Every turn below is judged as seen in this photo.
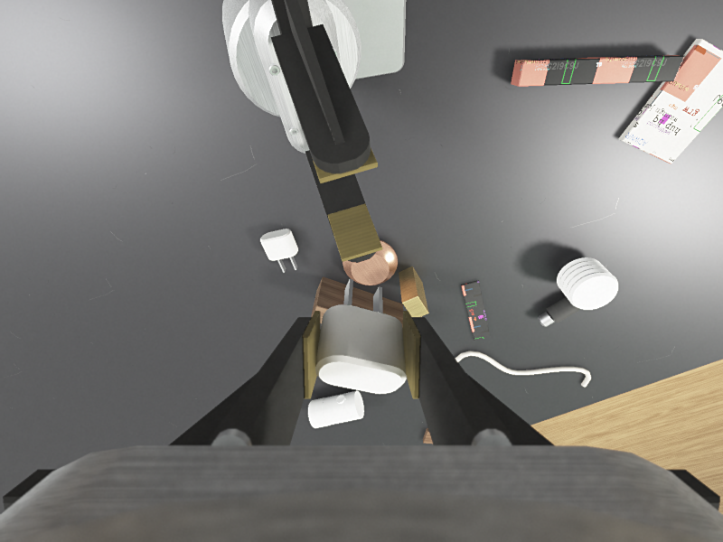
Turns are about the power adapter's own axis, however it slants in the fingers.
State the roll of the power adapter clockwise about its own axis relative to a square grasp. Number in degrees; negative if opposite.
20
